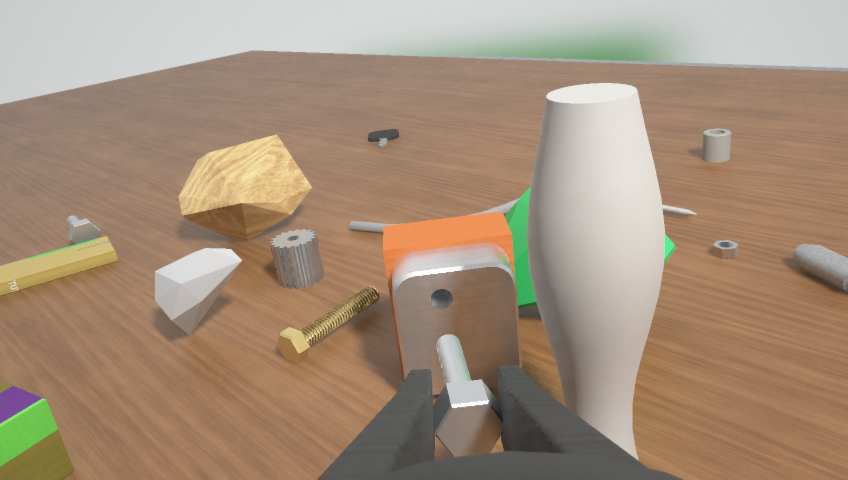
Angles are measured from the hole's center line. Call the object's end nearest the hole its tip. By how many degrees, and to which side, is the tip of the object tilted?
4° to the left
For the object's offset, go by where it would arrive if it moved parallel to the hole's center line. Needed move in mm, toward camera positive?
1.4 mm
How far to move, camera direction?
1.4 mm toward the camera.
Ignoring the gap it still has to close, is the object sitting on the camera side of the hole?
No
